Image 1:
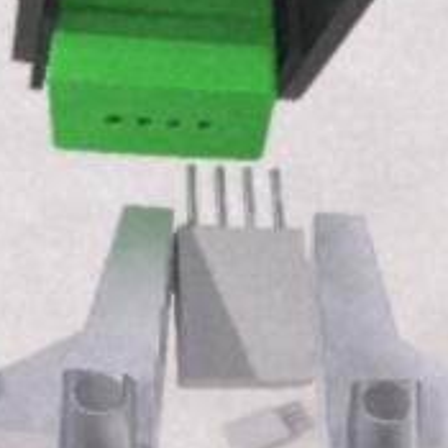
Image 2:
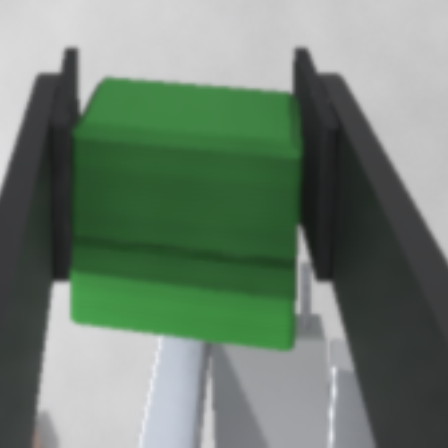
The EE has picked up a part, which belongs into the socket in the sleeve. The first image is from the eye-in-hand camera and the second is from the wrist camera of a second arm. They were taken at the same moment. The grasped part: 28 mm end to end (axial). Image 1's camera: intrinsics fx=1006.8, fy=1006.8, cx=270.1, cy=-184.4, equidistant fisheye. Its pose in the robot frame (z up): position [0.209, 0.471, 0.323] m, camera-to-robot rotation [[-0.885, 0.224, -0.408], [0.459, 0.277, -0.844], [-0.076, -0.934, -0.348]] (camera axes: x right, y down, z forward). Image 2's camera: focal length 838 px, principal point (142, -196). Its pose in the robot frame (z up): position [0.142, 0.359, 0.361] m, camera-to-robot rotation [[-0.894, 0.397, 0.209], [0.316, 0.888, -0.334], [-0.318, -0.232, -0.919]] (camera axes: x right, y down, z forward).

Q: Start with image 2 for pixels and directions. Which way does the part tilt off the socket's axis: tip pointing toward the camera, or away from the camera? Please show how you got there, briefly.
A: Tip at (264, 265)
20 mm back along its center line: (268, 400)
If it were straight, that would be at (260, 409)
The difference has a component of 9.4 px away from the camera
At about 6.0 px/mm, that's 9.4 / 6.0 = 1.6 mm
Its rear end leans asin(1.6 / 20) = 5° that way, so its tip points toward the camera
Answer: toward

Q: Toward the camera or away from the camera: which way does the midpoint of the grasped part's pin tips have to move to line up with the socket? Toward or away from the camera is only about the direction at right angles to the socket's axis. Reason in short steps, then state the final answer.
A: Image 2: tip at (264, 265), socket at (186, 295)
Image 1: tip at (232, 168), socket at (159, 123)
Let g be the gap along the axis, d the offset away from image 2's camera, and s the offset to the right in image 2
s ≈ 9.6 mm
In image 2 it looks -3.8 mm out along the axis: 0.81 g - 0.58 d + 0.03 s = -3.8
In image 1 it looks 5.1 mm out along the axis: 0.83 g + 0.56 d + 0.03 s = 5.1
Solving: g = 0.5 mm, d = 7.8 mm
Answer: toward

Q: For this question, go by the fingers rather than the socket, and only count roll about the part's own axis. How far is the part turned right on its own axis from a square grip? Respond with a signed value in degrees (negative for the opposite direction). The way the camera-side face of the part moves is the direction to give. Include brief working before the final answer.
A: Across its tip, its midline runs from (219, 266) to (309, 265)
Square in the fingers, that would run from (219, 260) to (310, 271)
So it's rolled about 11° right
Answer: 11

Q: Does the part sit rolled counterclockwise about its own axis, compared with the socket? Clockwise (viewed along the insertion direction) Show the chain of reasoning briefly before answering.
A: Across its tip, its midline runs from (219, 266) to (309, 265)
Matched to the socket, that would run from (219, 263) to (310, 268)
So it's rolled about 7° clockwise
Answer: no
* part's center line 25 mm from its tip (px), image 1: (246, 361)
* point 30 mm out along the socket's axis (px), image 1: (150, 364)
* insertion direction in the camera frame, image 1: [-0.03, -0.62, 0.78]
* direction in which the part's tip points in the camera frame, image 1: [-0.08, -0.68, 0.73]
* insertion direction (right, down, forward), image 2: [0.02, -1.00, -0.09]
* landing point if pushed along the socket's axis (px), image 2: (264, 261)
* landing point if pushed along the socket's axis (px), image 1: (232, 164)
